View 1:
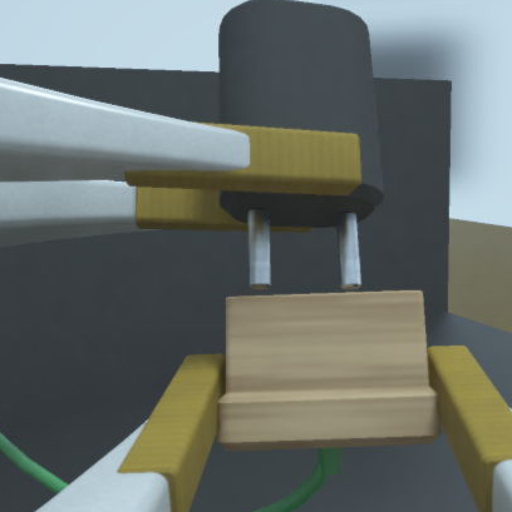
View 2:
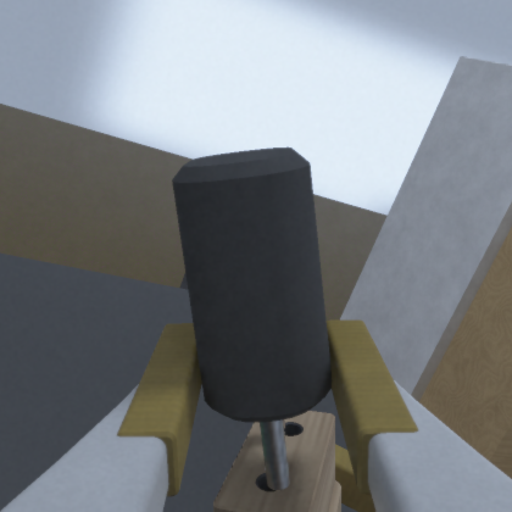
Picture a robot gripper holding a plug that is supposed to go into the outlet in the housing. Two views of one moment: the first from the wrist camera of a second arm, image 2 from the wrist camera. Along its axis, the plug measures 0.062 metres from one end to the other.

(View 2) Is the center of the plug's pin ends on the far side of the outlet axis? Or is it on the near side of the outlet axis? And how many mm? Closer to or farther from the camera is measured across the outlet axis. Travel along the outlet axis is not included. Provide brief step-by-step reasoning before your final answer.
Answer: View 2: leading end at (277, 454), outlet at (281, 453)
View 1: leading end at (306, 288), outlet at (324, 298)
Let g be the gap along the axis, d the offset away from view 2's camera, and s the offset to the right in view 2
s ≈ -0.8 mm
In view 2 it looks -0.2 mm out along the axis: 0.83 g + 0.56 d = -0.2
In view 1 it looks -3.6 mm across the axis (right is positive): 0.97 d + 0.24 s = -3.6
Solving: g = 2.1 mm, d = -3.5 mm
Answer: Near side, 3.5 mm
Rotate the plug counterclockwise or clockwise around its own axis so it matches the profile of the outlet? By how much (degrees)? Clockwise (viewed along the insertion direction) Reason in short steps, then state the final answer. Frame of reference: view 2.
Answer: Across its leading end, its midline runs from (267, 455) to (287, 453)
Matched to the outlet, that would run from (267, 453) to (287, 454)
So it's rolled about 15° counterclockwise
Answer: Clockwise, 15°
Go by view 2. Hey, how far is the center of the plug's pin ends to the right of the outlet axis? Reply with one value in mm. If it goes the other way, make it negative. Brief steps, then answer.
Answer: Leading end at (277, 454), outlet at (281, 453)
Gap along the axis ≈ 2.1 mm
Pushed straight in, it lands at (277, 463)
Its miss has a component of 4.0 px left
Scale that way ≈ 4.77 px/mm
Offset = 4.0 / 4.77 = 0.8 mm
Answer: -0.8
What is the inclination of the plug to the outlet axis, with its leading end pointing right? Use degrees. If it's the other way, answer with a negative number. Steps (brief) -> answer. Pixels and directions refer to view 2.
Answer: Leading end at (277, 454)
50 mm back along its center line: (248, 217)
If it were straight, that would be at (272, 215)
The difference has a component of 24.3 px left
At about 5.28 px/mm, that's 24.3 / 5.28 = 4.6 mm
Its tail end leans asin(4.6 / 50) = 5° that way, so its leading end points right
Answer: 5
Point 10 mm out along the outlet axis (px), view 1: (322, 249)
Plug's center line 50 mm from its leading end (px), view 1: (296, 73)
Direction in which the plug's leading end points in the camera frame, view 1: [0.05, 0.96, -0.28]
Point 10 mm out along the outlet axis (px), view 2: (280, 410)
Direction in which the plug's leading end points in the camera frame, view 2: [0.12, 0.98, 0.18]
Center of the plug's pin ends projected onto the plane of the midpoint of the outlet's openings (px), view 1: (306, 298)
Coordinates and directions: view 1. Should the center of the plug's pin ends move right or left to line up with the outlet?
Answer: Right
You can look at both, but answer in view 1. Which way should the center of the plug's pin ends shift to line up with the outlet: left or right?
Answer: Right
